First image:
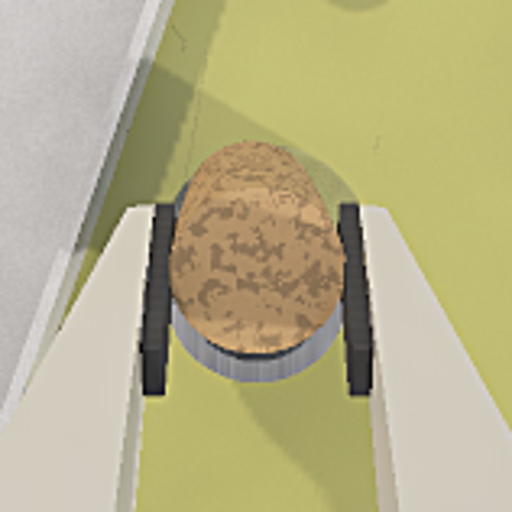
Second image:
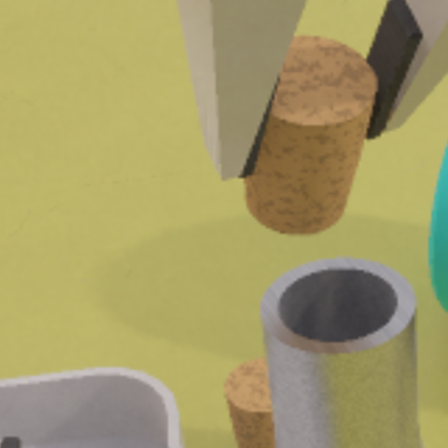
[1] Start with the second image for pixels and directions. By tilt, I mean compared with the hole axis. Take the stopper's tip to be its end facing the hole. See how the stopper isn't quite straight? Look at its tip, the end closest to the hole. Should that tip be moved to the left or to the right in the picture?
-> Right
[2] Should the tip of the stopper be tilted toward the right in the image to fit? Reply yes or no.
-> yes
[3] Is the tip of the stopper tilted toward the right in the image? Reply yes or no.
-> no
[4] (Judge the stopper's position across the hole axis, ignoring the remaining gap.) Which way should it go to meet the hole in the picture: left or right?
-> Right
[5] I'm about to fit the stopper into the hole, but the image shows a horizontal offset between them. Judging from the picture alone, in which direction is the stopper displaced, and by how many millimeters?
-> Left, 5.1 mm.
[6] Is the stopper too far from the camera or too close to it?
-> Too far from the camera, by 11.1 mm.
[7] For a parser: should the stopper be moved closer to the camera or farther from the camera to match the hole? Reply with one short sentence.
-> It should be moved closer to the camera.
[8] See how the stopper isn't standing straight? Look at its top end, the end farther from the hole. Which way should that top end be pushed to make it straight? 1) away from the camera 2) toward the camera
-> 1
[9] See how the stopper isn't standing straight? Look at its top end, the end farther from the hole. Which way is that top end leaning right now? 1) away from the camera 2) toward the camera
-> 2
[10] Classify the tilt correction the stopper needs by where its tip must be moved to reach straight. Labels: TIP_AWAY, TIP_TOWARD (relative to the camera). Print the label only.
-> TIP_TOWARD
